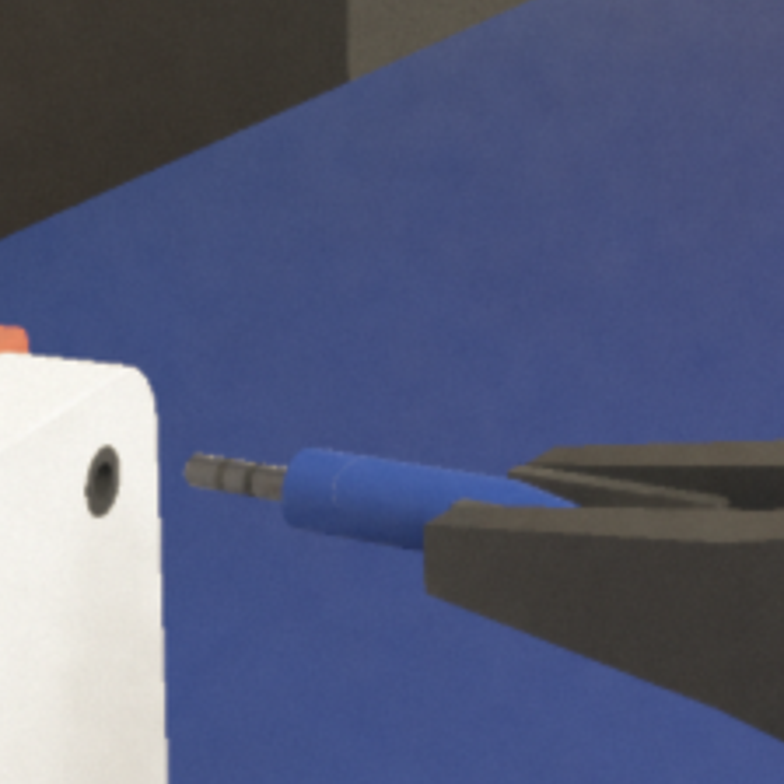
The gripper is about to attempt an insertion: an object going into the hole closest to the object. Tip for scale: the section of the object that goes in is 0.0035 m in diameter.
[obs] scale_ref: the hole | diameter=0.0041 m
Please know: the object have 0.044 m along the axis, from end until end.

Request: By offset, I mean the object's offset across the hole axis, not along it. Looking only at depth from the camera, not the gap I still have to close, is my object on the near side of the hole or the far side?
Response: It's on the near side.
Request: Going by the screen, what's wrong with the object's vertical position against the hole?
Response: It's high
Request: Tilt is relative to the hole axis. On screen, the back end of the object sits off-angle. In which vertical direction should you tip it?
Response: Up
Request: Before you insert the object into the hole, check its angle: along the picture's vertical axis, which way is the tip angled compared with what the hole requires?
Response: Up
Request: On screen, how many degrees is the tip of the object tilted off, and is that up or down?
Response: 1.8°, up
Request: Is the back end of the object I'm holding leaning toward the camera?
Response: Yes.
